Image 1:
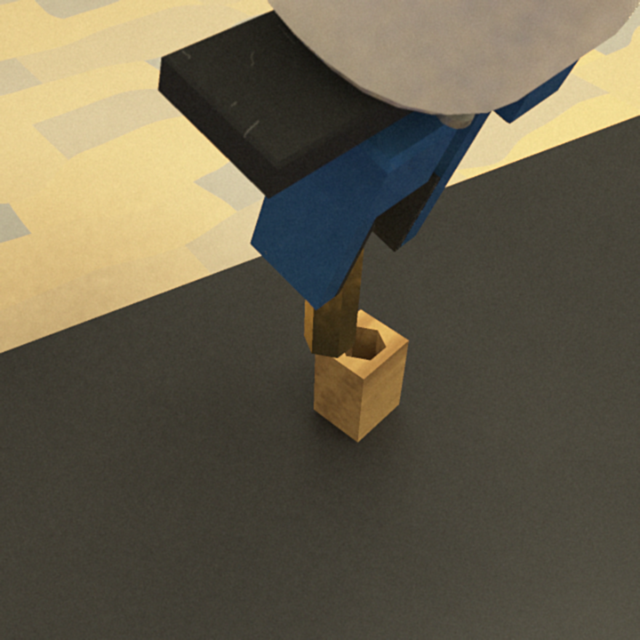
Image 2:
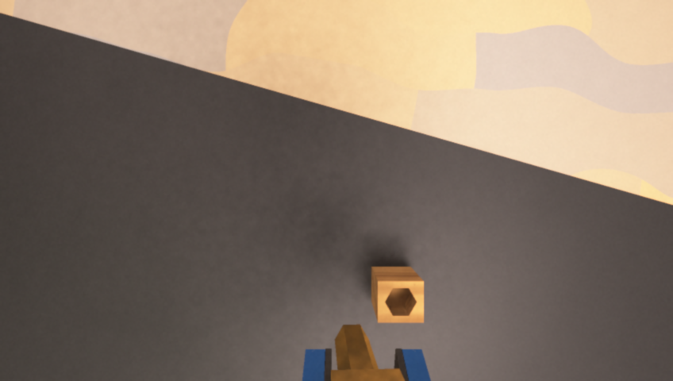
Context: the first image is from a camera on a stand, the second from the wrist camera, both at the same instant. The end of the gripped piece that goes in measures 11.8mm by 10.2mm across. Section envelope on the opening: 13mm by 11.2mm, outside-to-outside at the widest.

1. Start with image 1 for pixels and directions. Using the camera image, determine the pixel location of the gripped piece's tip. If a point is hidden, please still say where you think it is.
(329, 341)
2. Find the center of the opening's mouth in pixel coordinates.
(362, 342)
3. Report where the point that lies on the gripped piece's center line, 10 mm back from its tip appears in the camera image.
(331, 309)
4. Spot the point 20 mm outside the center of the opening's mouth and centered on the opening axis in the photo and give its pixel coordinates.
(367, 287)
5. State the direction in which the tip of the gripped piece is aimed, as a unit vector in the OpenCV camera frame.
[-0.04, 0.73, 0.68]
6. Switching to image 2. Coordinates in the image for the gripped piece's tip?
(351, 338)
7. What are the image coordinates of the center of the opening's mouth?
(400, 302)
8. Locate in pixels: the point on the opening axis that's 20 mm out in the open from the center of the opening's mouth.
(410, 319)
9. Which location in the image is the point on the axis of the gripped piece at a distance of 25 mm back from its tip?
(358, 373)
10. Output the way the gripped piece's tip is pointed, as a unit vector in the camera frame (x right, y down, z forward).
[-0.04, 0.00, 1.00]
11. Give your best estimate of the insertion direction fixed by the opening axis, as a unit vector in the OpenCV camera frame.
[0.00, -0.01, 1.00]
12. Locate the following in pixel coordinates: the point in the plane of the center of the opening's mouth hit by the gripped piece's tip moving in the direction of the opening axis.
(349, 317)
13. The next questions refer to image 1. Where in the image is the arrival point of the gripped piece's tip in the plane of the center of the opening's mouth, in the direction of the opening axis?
(326, 400)
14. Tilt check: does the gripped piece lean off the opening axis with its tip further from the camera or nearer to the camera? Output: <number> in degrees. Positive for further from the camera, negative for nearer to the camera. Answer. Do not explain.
-2.6
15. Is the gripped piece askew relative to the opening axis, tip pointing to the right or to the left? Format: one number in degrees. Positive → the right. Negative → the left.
-0.7
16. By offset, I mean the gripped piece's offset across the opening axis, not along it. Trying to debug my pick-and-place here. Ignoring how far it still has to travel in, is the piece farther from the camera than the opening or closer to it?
Closer
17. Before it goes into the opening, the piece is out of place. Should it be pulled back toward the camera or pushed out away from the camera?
Pushed out
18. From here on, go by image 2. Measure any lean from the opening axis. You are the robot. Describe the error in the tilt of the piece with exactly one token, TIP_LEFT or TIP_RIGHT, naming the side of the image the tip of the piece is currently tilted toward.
TIP_LEFT
